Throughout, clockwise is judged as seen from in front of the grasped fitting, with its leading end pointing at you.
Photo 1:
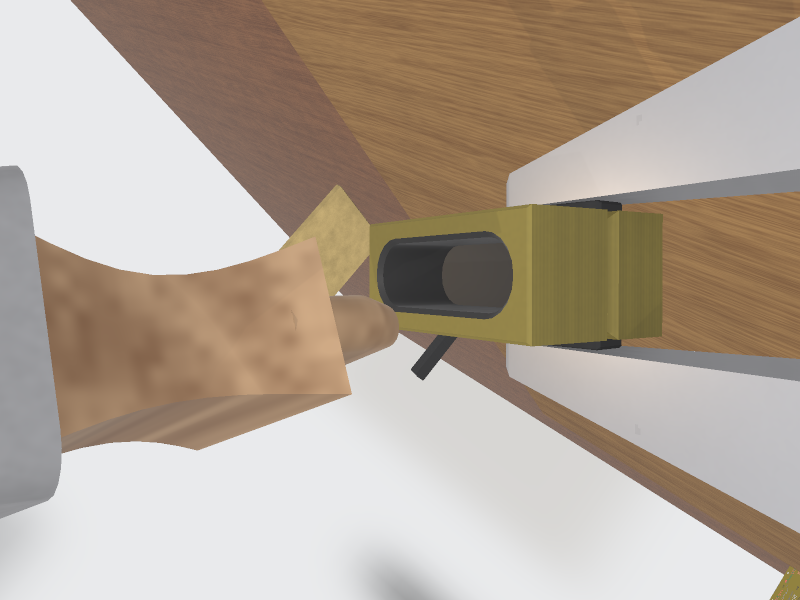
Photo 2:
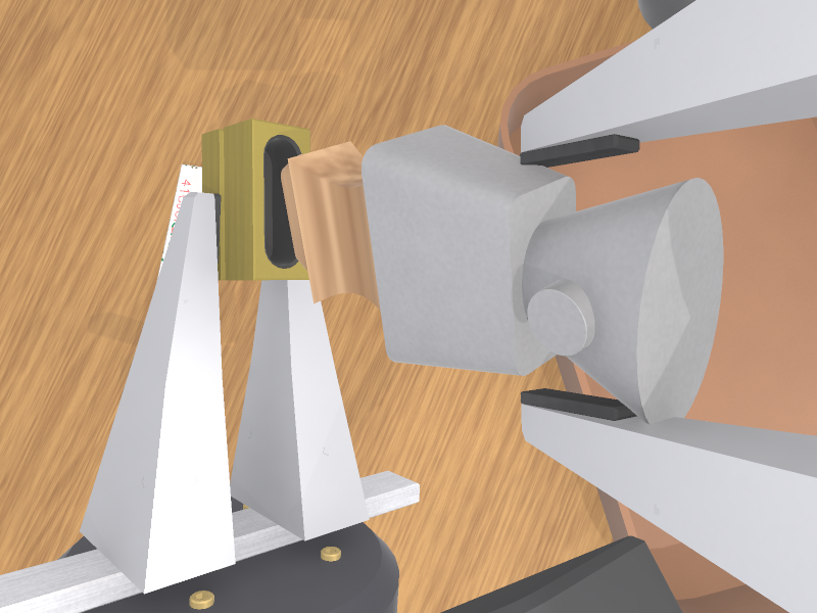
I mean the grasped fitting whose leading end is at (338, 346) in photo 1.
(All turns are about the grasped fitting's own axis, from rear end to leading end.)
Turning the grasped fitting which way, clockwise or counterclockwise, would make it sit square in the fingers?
counterclockwise

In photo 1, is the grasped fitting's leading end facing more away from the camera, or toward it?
away
